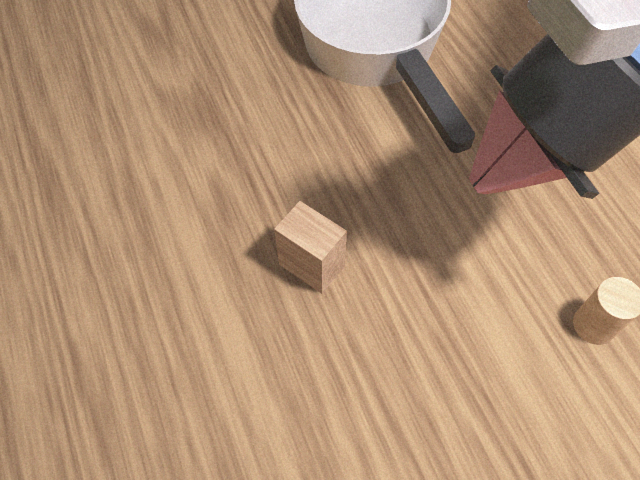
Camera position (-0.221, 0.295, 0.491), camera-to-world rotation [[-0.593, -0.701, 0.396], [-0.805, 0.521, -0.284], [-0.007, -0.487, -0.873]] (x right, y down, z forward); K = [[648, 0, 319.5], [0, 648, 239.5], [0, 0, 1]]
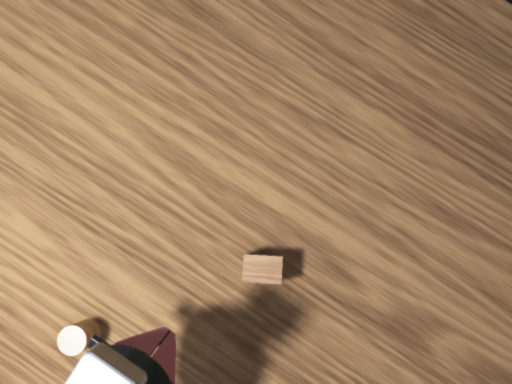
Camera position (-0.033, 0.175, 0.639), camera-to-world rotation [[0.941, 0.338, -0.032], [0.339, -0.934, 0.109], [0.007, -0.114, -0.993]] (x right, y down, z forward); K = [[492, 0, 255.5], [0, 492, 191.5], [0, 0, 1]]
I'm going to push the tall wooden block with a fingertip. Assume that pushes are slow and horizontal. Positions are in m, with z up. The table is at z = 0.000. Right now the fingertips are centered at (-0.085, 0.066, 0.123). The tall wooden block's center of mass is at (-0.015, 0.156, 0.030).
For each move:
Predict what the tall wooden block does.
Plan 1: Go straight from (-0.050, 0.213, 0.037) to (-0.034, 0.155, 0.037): It slides, and turns counterclockwise by about 70° (seen from above).
